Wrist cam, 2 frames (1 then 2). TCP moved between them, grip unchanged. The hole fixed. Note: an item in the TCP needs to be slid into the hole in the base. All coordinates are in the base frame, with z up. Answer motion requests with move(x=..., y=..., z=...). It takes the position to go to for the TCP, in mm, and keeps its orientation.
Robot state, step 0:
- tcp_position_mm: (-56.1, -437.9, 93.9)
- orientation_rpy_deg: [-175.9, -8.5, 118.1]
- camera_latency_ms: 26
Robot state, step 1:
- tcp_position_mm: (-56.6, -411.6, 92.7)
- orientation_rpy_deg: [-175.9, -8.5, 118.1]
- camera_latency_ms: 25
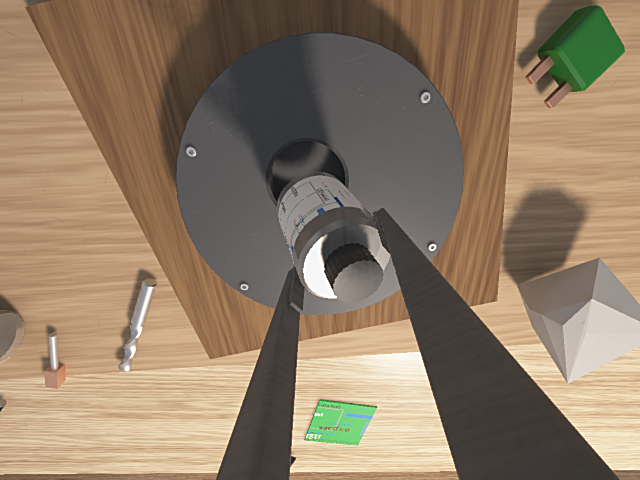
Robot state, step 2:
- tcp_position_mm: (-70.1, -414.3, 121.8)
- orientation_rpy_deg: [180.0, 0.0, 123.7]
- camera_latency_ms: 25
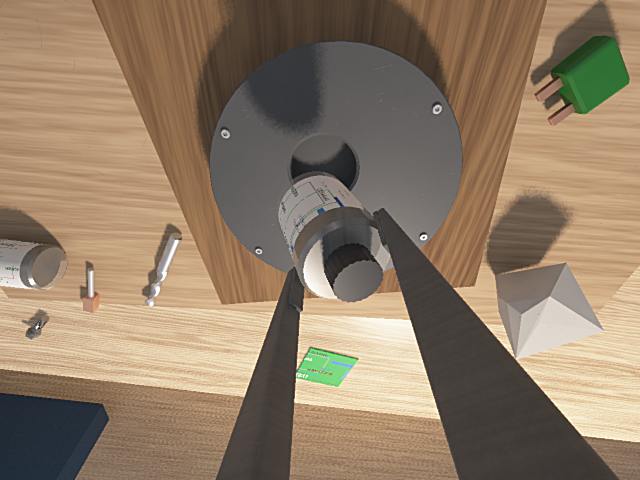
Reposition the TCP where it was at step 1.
move(x=-56.6, y=-411.6, z=92.7)

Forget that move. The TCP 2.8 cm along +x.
move(x=-42.1, y=-414.3, z=121.8)
